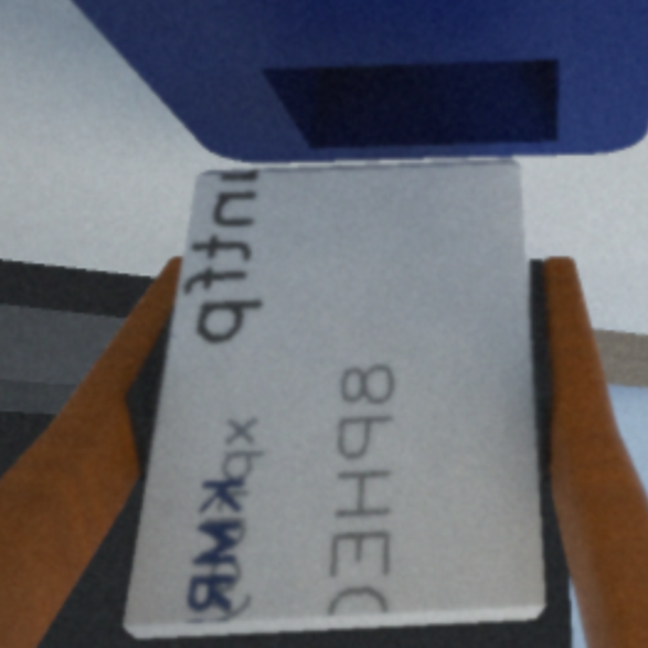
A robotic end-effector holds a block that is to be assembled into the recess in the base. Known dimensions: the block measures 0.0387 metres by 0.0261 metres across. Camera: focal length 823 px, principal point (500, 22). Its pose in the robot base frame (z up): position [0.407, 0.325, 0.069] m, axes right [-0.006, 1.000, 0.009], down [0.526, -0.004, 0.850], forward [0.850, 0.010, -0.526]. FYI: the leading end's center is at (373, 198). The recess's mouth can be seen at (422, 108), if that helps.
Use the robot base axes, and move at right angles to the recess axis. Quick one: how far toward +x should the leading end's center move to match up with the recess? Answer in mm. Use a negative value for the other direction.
2.1
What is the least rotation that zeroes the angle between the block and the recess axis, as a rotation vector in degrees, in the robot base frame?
[2, 0, 0]
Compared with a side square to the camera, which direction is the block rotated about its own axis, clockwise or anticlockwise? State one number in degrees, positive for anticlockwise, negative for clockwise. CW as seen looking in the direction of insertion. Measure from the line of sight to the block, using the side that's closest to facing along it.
8
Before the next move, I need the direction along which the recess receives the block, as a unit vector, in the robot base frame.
[0.00, 0.00, -1.00]
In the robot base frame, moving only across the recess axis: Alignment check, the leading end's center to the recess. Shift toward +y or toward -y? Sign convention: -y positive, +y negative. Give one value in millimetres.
-5.8
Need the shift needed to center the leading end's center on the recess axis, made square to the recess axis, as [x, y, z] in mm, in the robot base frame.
[2.1, 5.8, 0.0]
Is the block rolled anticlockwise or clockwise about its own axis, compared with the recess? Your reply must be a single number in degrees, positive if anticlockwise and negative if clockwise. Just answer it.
-3
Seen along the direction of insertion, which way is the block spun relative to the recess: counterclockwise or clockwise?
It's spun clockwise.
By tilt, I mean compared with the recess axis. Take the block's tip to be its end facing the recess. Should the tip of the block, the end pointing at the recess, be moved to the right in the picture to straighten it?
Yes
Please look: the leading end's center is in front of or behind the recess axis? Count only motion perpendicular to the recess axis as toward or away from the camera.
in front
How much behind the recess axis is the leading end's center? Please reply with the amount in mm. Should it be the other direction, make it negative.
-1.4
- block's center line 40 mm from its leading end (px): (358, 553)
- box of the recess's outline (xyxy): [260, 58, 559, 148]
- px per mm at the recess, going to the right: 6.9
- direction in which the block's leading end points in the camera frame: [-0.04, -0.85, 0.53]
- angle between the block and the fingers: 38°
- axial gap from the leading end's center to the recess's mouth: 14.3 mm
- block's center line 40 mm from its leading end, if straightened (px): (347, 553)
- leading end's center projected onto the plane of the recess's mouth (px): (380, 102)
